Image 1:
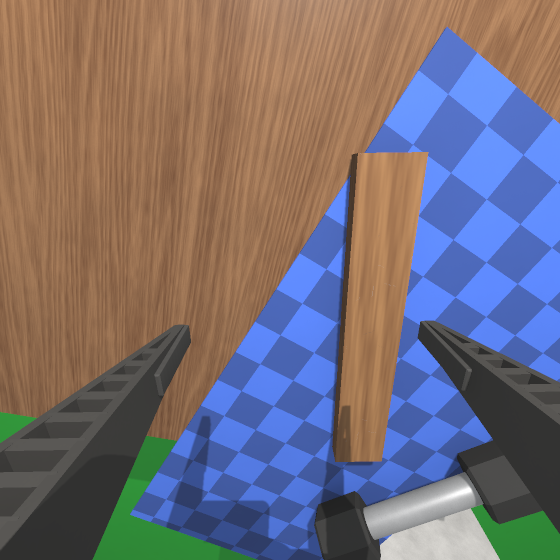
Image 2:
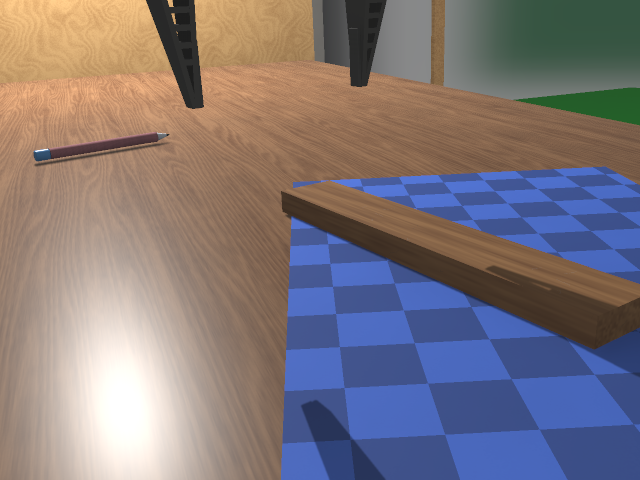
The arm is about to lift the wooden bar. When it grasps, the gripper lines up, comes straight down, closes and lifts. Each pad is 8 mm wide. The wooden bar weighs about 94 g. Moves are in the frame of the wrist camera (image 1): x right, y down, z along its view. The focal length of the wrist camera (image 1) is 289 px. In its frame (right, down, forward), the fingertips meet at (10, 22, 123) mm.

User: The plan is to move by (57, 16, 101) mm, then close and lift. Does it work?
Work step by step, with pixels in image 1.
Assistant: Open fingertips: (304, 329) and (430, 327)
Their height above the table: 2 mm
Way in: clear.
The fingers overlap it by 13 mm from their tips.
Width at the pads: 40 mm
Once gripped, the pads press on it head-on.
Weight: about 94 g
Center of mass: (369, 333), 1 mm horizontally from the middle of where it's gripped
The pads can hold that.
Answer: Yes.

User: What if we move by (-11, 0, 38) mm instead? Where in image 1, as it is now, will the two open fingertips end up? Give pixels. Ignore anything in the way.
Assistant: (191, 320) and (365, 317)

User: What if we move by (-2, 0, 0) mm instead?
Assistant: (186, 333) and (414, 329)

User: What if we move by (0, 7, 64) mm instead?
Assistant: (220, 326) and (371, 323)

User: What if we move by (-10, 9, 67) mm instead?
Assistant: (206, 327) and (354, 324)

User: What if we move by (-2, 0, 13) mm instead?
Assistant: (195, 328) and (401, 324)

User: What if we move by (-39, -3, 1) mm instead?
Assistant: (99, 326) and (325, 322)
